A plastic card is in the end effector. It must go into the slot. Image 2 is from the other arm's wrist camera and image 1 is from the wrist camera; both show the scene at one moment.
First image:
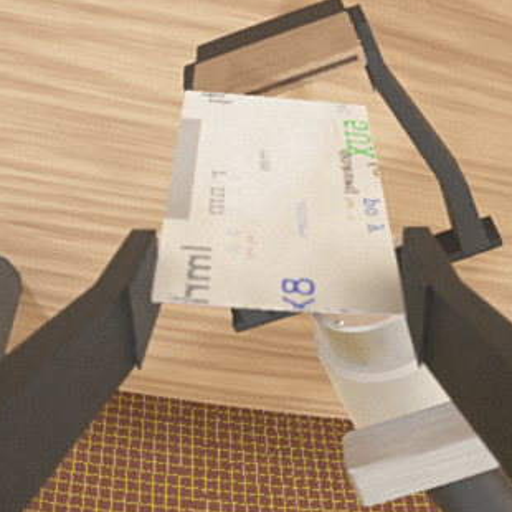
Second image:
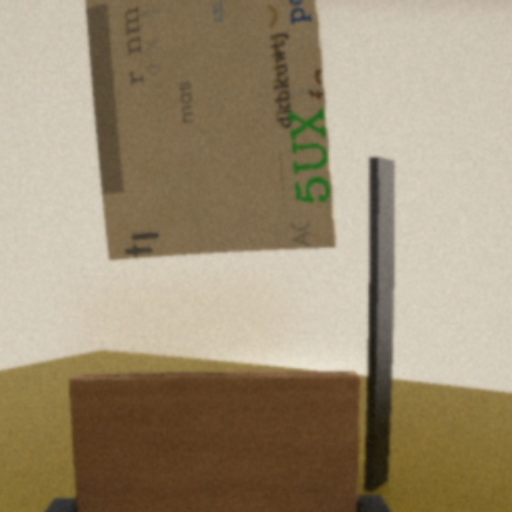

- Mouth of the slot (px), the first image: [278, 85]
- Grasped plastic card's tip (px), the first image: [276, 98]
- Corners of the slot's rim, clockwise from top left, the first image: [200, 109], [356, 54], [358, 60], [203, 115]
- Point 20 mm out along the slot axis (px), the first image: [282, 111]
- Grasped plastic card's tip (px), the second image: [214, 252]
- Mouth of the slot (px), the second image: [214, 373]
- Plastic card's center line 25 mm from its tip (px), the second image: [204, 136]
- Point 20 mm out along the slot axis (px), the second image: [213, 277]
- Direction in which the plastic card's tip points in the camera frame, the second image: [0.08, 0.95, 0.31]
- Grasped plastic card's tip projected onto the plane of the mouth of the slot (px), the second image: [215, 368]
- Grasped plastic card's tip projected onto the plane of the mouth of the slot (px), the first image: [271, 66]
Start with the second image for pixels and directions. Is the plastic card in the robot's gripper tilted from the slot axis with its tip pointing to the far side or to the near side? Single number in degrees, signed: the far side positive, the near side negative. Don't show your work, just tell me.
3.7
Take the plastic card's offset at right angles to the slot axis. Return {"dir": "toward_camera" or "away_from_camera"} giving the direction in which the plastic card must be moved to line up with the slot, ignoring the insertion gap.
{"dir": "toward_camera"}
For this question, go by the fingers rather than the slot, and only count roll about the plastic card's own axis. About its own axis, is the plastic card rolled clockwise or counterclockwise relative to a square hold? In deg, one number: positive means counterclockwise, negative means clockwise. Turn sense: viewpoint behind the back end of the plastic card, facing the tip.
-7.2
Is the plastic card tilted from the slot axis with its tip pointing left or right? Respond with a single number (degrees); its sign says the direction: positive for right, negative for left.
4.4
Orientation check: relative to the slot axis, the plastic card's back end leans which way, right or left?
Left
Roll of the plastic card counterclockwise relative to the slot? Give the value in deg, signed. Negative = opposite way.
-25.7
